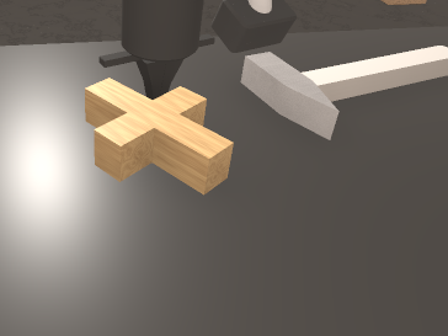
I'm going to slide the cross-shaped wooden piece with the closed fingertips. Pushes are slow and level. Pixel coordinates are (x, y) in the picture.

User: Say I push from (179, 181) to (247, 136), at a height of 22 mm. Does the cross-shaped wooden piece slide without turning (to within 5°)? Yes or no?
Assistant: No
